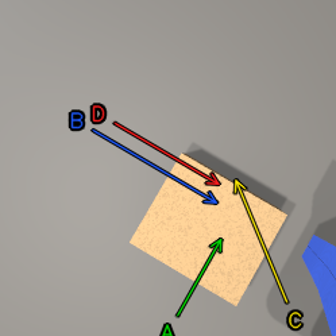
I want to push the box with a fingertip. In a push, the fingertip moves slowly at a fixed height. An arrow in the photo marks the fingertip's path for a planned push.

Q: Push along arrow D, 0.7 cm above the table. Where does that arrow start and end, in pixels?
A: From (114, 123) to (218, 183)

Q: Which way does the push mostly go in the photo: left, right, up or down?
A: right

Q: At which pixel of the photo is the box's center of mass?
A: (208, 223)

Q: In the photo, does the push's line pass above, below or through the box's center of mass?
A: Above it

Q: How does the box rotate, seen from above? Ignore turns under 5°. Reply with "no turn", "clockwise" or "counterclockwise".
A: clockwise
